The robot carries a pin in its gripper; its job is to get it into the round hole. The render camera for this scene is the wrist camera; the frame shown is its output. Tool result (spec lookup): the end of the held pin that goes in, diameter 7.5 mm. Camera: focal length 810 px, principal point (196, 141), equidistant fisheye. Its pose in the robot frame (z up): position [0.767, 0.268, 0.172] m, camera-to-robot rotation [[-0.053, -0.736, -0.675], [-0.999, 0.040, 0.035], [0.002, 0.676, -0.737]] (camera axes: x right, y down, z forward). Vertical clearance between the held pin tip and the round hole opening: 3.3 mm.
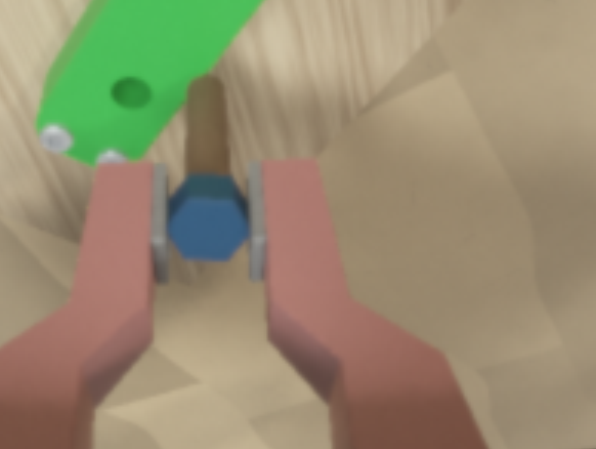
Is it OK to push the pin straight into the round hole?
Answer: No. Swing the pin's tail end 12° to the far side, pivoting on its tip. Move the pin 14.3 mm left and 3.7 mm to the far side. Then guide it straight in.
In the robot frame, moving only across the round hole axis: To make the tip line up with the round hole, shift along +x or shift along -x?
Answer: -x
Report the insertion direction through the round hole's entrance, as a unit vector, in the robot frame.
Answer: [0.00, 0.00, -1.00]
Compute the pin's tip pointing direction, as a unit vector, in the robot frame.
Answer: [-0.21, 0.01, -0.98]
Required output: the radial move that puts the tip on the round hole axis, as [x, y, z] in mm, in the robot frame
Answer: [-2.2, 14.6, 0.0]
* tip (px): (206, 92)
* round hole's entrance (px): (131, 93)
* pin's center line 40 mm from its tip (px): (208, 217)
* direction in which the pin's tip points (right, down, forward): [0.00, -0.51, 0.86]
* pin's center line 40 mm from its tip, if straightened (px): (208, 257)
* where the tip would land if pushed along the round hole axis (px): (206, 81)
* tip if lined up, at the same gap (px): (130, 104)
